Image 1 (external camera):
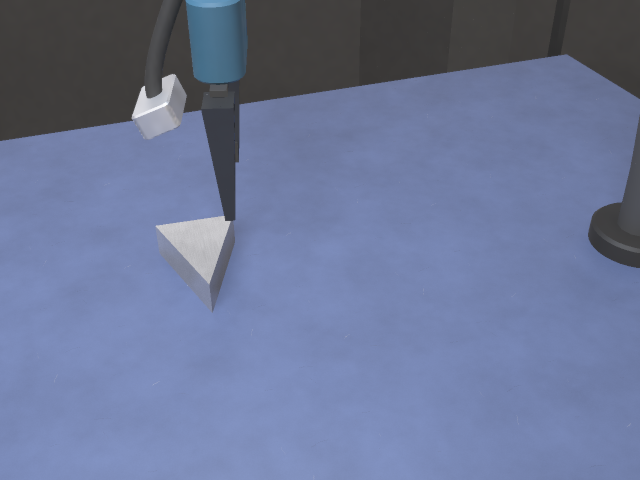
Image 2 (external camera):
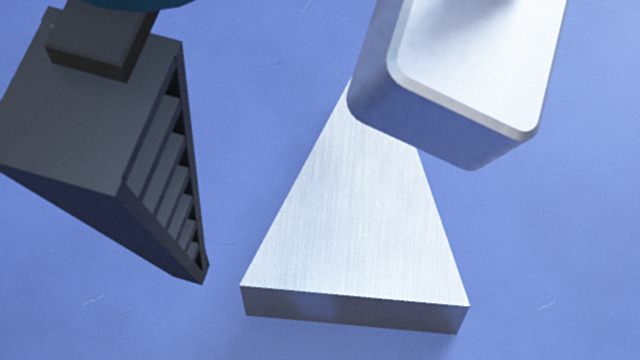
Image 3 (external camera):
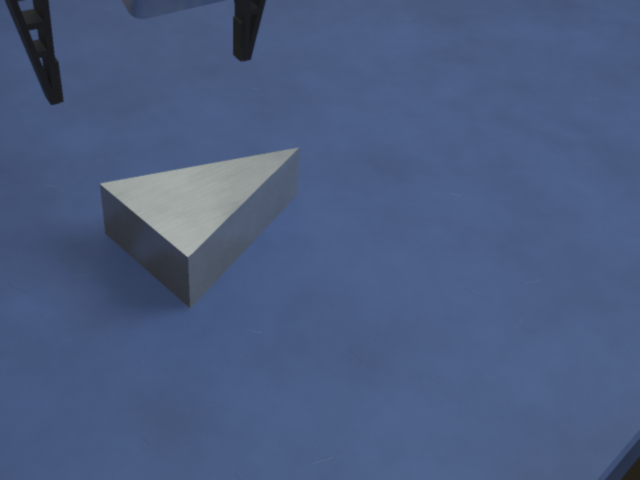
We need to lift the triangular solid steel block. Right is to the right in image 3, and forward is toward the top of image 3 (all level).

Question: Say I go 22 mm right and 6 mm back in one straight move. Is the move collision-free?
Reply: Yes.
